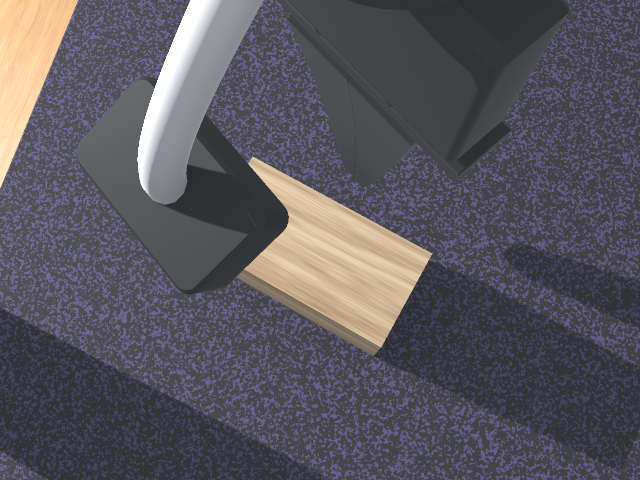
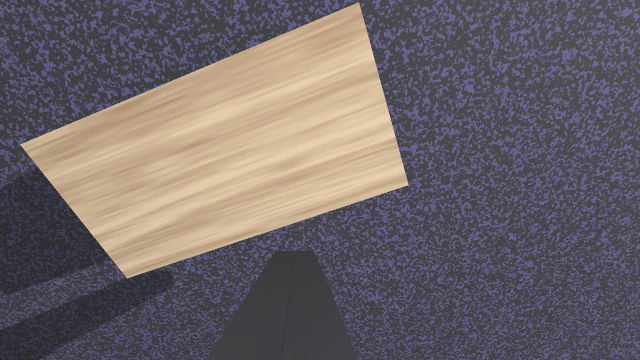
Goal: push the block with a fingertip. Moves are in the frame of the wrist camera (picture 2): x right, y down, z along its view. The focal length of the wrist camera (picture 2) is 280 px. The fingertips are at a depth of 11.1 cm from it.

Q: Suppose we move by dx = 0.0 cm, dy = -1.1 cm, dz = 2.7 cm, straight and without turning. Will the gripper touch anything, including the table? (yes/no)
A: no

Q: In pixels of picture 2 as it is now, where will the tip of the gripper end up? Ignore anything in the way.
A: [299, 222]
